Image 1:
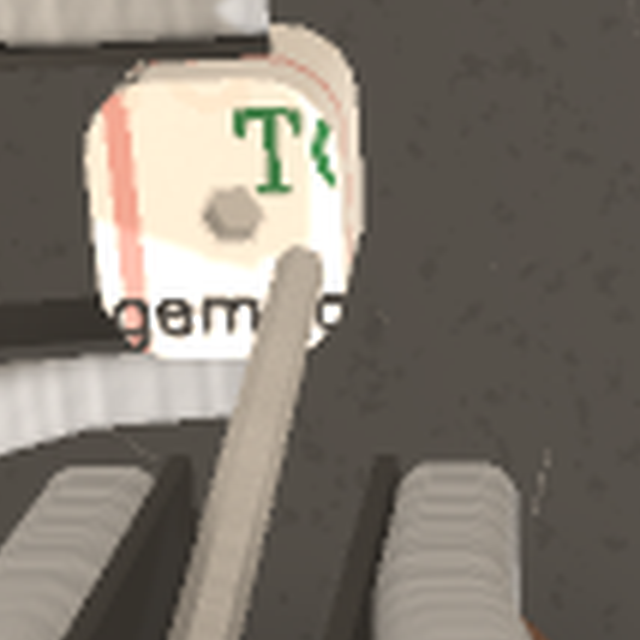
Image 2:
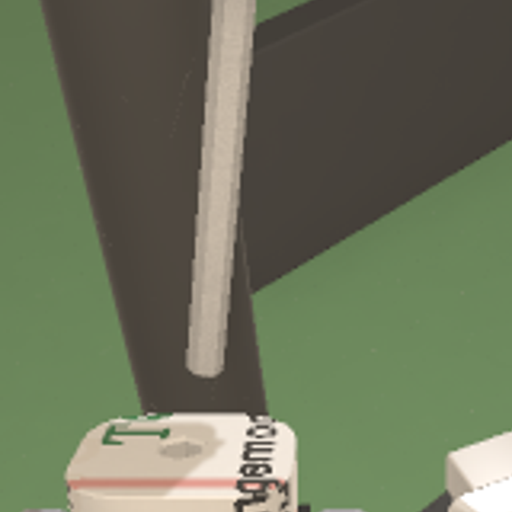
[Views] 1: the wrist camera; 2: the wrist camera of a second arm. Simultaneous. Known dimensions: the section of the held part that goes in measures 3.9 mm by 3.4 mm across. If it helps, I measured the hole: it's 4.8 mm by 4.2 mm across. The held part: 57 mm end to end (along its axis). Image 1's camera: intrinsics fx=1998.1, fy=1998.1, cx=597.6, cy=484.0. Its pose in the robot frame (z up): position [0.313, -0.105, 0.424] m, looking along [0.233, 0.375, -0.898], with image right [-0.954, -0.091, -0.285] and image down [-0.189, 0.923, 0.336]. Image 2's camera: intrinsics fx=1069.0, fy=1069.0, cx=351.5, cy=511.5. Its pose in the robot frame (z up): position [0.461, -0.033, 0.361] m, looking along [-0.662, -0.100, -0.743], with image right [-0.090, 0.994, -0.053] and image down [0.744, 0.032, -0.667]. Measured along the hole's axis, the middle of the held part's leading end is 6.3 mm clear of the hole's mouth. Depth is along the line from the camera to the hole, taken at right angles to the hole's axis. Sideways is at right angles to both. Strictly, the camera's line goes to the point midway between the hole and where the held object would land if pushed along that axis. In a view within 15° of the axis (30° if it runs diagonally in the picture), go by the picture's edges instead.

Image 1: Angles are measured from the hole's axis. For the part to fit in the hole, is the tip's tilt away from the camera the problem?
No
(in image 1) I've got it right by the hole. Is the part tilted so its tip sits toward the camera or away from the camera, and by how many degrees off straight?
Tip toward the camera, 8°
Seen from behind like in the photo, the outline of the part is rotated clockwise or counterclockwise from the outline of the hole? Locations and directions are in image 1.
clockwise
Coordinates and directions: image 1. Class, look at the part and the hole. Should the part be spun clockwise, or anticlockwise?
anticlockwise
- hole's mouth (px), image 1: x=231, y=217
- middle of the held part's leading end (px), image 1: x=301, y=265
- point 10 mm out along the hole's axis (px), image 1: x=215, y=254
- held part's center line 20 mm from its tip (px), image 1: x=268, y=390
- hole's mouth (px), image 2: x=181, y=447
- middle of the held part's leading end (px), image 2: x=204, y=370
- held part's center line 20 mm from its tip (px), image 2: x=219, y=185
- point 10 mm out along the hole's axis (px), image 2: x=173, y=358
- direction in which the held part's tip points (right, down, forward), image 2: [-0.14, 0.85, 0.51]
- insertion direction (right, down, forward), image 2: [0.00, 0.87, 0.49]
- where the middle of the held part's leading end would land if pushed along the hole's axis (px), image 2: x=208, y=424
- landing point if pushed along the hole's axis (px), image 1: x=308, y=242
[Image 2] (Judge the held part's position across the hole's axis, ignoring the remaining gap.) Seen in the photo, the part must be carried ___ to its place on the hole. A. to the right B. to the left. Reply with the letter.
B
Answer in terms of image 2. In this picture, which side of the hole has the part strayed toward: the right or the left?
It has strayed toward the right.
